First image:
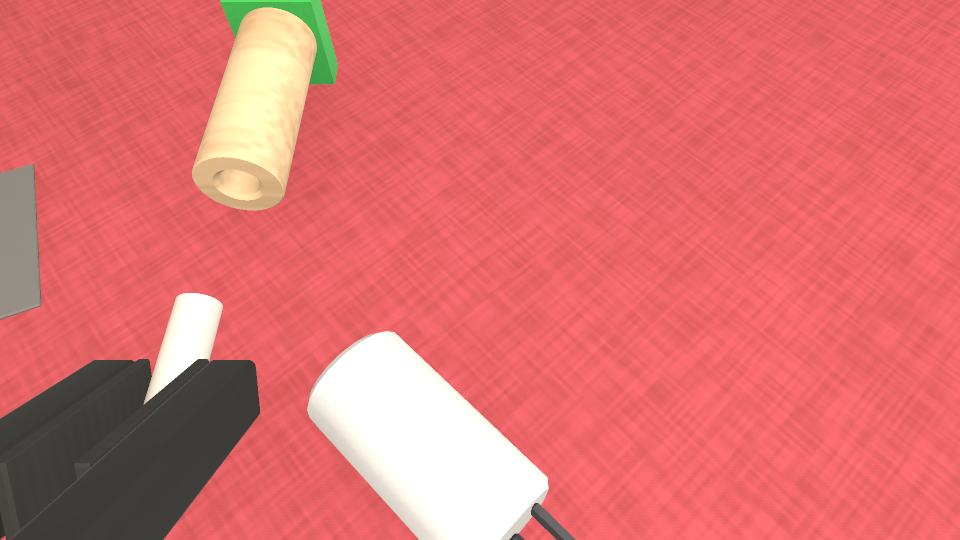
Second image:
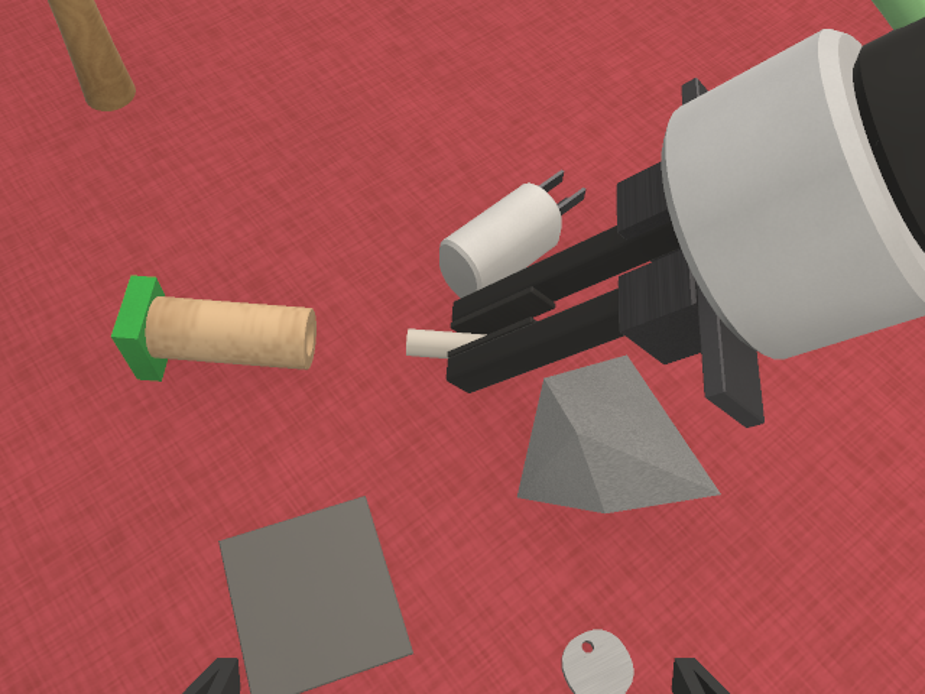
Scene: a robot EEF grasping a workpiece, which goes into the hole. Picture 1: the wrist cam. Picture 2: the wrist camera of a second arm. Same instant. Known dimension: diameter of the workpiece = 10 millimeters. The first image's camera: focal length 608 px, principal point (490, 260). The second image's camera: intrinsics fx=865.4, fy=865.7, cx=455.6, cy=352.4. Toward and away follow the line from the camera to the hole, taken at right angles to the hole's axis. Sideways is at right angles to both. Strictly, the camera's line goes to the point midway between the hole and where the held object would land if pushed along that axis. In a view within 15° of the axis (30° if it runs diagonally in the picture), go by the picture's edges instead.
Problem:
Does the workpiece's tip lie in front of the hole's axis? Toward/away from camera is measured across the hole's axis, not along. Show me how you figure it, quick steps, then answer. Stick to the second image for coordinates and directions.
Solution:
The second image: tip at (407, 342), hole at (310, 339)
The first image: tip at (199, 303), hole at (238, 185)
Let g be the gap along the axis, d the offset away from the second image's camera, and s the offset downward in the second image
s ≈ -1.7 mm
In the second image it looks 35.5 mm out along the axis: 0.98 g + 0.19 d = 35.5
In the first image it looks -1.4 mm across the axis (right is positive): 0.85 d - 0.52 s = -1.4
Solving: g = 36.7 mm, d = -2.7 mm
Final answer: yes
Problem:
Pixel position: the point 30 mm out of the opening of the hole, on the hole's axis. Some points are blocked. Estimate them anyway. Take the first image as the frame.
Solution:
(211, 284)
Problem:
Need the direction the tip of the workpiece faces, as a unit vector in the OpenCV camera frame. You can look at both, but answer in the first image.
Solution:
[0.00, -0.85, 0.52]
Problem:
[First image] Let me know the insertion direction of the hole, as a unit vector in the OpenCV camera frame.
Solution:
[0.00, -0.85, 0.52]
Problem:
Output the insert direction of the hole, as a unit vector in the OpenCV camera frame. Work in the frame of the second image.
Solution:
[-1.00, -0.08, 0.02]
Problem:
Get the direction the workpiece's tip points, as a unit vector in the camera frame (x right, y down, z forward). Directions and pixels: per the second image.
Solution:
[-1.00, -0.08, 0.02]
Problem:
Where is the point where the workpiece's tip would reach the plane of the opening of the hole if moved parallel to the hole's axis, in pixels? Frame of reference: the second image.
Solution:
(309, 334)
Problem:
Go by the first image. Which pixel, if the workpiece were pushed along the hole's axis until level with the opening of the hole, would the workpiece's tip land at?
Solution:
(234, 177)
